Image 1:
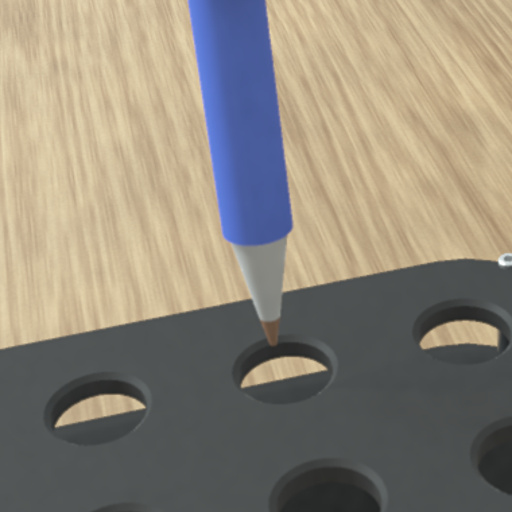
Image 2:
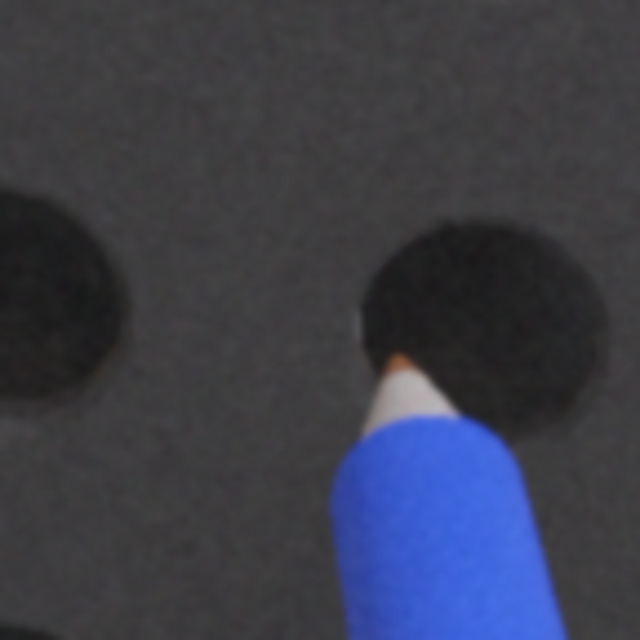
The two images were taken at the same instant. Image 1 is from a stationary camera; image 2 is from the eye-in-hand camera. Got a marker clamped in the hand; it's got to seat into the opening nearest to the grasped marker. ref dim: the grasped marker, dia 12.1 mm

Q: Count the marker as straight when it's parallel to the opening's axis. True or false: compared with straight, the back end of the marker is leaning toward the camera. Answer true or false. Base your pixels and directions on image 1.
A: false
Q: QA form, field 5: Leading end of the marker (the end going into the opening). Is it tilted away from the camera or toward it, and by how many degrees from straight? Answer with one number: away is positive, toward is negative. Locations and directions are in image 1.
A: -6.9°
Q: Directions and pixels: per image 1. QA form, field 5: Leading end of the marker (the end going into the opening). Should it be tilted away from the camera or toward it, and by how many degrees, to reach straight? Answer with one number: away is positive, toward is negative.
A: 6.9°
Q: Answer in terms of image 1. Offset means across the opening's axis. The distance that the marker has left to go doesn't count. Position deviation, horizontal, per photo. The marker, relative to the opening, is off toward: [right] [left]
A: Left
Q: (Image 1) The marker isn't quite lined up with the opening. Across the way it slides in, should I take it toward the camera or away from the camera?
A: away
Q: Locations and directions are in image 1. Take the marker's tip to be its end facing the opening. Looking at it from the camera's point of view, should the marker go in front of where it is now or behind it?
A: behind
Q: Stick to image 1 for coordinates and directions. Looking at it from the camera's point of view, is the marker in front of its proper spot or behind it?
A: front
